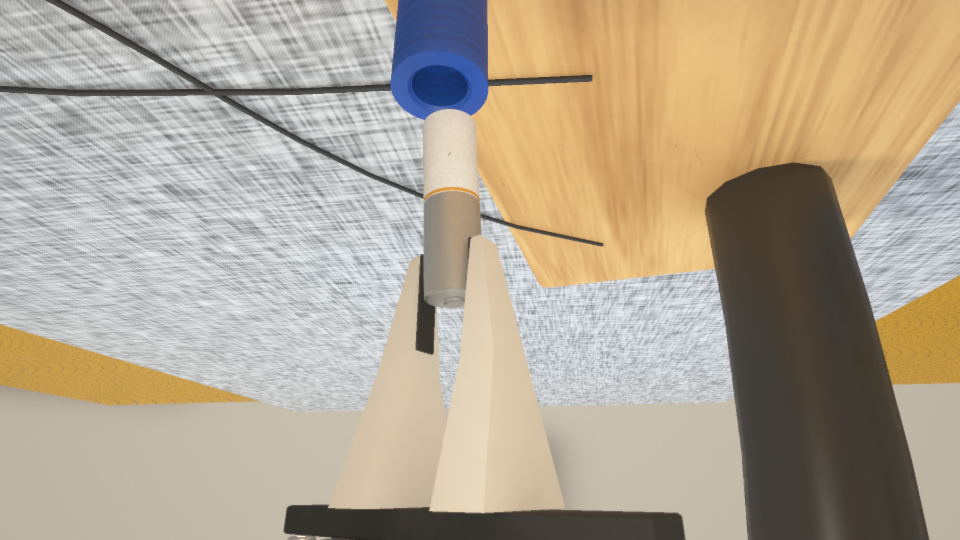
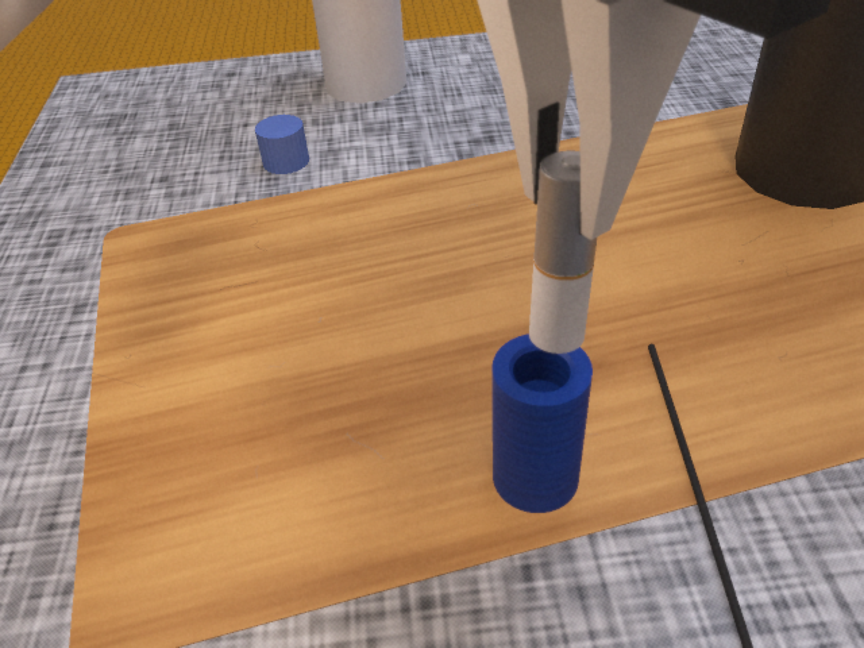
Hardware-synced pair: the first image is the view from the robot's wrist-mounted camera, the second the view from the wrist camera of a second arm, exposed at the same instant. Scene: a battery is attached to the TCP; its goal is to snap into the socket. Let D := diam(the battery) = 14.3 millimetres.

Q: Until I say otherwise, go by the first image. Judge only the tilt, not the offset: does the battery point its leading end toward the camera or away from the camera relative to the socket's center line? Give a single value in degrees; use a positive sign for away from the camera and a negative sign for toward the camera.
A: -1
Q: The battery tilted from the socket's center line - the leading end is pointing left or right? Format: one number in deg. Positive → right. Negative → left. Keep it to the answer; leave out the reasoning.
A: -3
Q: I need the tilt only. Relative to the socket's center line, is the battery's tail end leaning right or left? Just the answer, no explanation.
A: right
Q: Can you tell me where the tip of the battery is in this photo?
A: (449, 125)
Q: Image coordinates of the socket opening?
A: (439, 90)
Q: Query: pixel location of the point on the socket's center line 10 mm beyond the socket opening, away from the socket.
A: (438, 119)
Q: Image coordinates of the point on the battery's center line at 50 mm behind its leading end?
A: (454, 299)
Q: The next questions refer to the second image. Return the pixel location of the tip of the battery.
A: (556, 335)
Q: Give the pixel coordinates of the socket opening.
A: (541, 367)
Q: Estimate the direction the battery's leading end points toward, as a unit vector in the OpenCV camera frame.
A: [0.04, 0.76, 0.65]
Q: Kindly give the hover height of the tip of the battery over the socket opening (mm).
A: 9.2 mm
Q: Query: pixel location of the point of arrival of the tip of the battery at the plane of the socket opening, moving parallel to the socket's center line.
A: (554, 360)
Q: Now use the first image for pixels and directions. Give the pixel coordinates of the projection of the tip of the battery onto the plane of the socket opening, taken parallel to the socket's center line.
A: (450, 99)
